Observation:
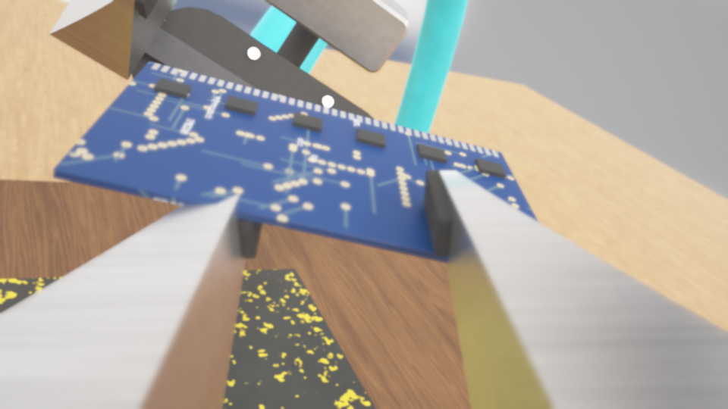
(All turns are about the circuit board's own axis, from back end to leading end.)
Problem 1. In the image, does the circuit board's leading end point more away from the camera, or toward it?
away
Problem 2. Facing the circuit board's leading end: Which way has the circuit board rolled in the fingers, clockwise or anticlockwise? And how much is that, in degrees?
15.8° anticlockwise
